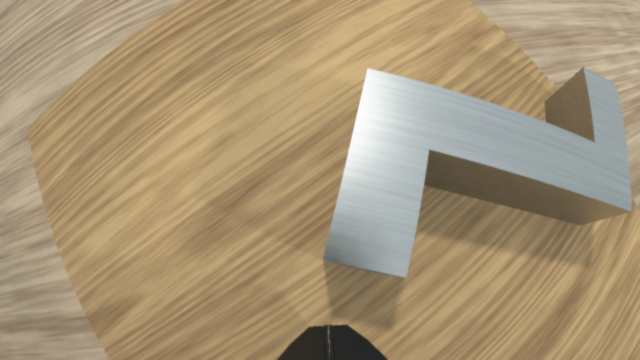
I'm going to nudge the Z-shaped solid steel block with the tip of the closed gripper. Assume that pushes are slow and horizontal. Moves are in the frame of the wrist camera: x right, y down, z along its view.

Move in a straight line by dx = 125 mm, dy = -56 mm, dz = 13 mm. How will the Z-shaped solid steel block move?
It slides, and turns counterclockwise by about 15° (seen from above).
